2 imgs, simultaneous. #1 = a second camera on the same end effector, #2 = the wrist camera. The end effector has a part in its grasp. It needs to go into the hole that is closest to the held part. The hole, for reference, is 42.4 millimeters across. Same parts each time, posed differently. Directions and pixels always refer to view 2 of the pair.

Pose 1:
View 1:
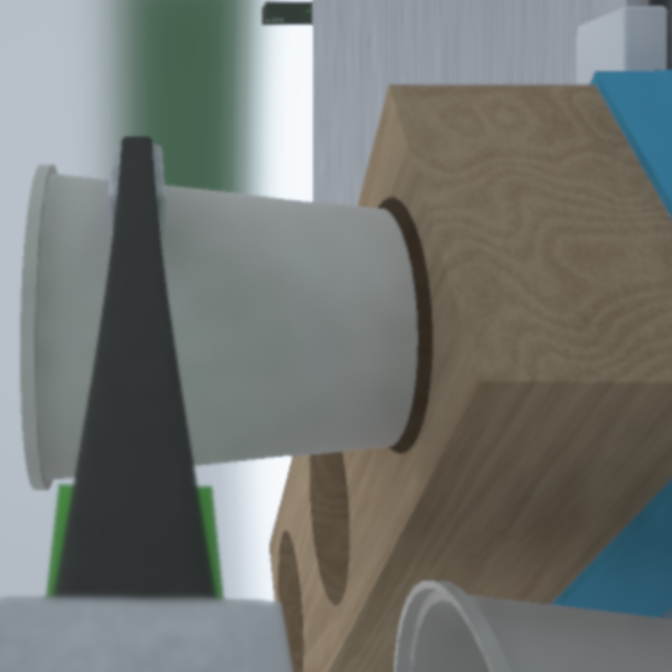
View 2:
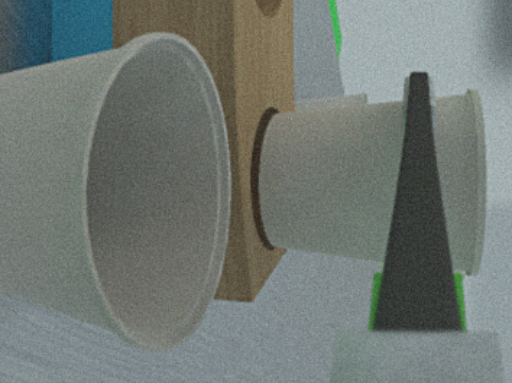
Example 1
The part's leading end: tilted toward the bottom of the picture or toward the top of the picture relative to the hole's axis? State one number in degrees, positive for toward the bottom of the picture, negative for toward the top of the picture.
0
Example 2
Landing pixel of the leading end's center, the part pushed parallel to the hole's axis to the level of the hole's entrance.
(272, 180)

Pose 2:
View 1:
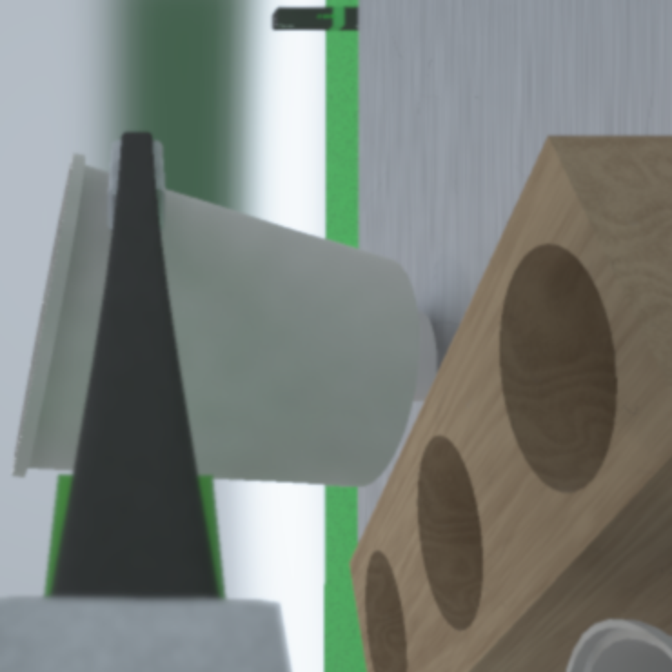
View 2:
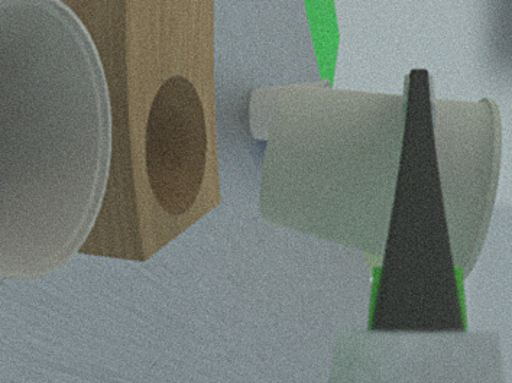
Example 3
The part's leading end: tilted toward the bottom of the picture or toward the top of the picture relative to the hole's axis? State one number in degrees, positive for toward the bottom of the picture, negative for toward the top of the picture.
-11
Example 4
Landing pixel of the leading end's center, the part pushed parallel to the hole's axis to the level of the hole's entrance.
(176, 150)

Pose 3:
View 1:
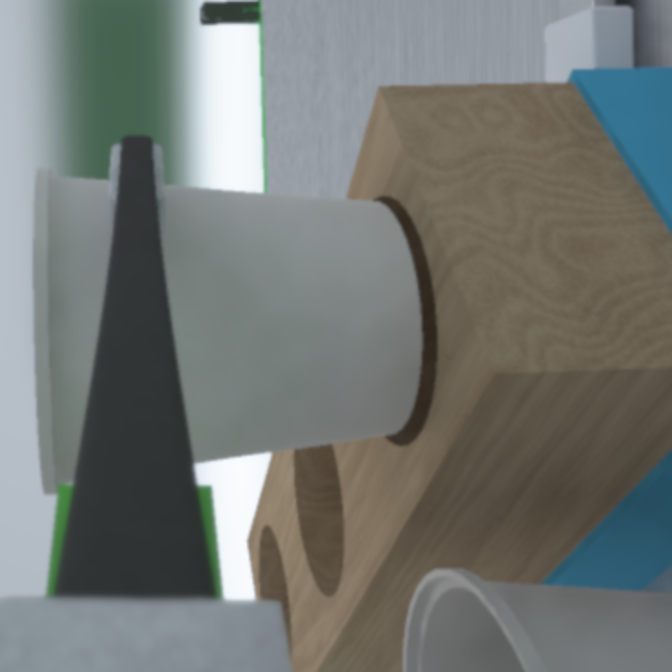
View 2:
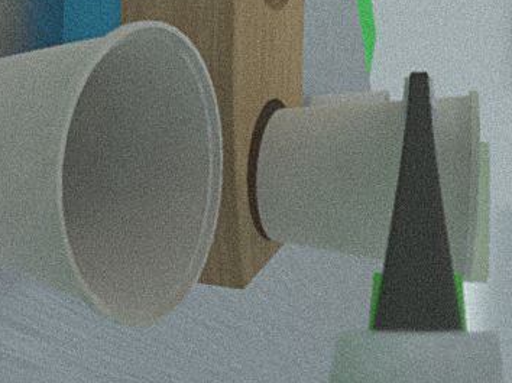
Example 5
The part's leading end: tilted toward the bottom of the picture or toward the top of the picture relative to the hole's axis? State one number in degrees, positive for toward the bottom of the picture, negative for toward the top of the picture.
0
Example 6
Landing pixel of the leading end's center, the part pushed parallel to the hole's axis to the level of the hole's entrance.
(273, 174)

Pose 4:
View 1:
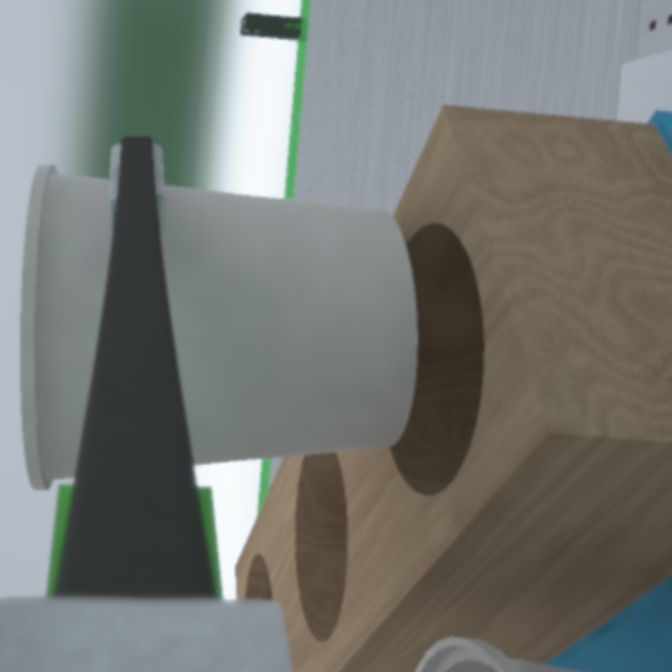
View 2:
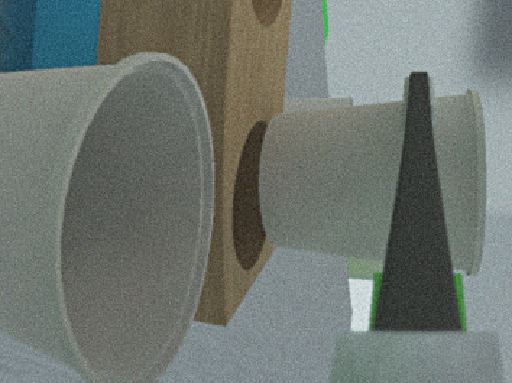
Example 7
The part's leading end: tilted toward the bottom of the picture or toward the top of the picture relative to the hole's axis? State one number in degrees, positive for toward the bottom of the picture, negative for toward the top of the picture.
4
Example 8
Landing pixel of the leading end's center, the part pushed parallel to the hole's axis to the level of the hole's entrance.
(263, 178)

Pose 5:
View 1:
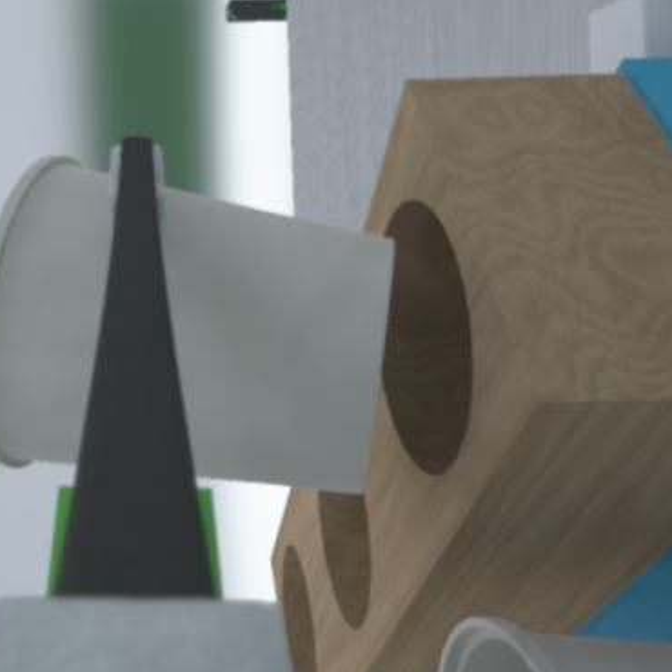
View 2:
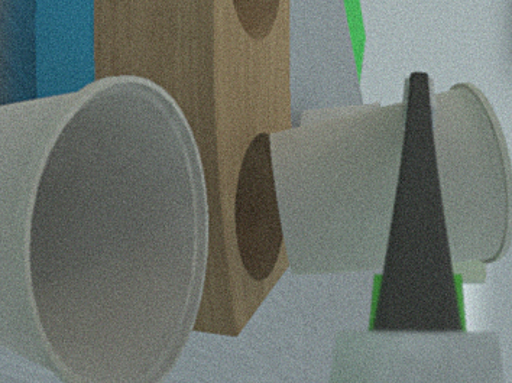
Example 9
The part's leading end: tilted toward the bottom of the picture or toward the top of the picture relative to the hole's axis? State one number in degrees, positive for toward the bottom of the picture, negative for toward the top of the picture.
11
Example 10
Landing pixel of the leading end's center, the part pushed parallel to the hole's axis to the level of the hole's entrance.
(258, 203)

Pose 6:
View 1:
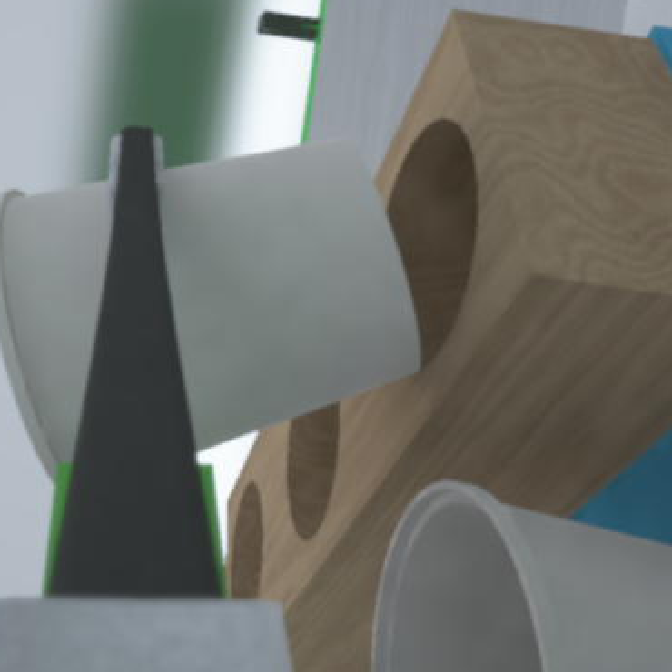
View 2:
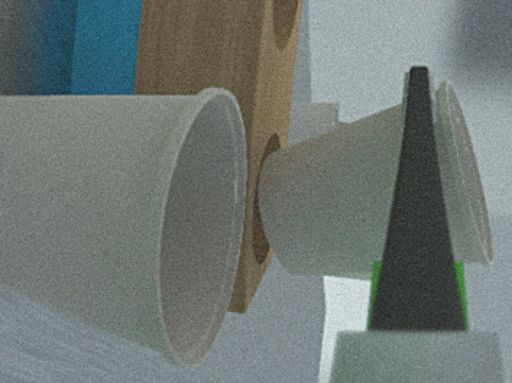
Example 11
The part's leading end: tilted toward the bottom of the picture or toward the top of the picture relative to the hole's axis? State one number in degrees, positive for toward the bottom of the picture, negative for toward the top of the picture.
17
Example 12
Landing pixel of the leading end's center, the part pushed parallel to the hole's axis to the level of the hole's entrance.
(264, 209)
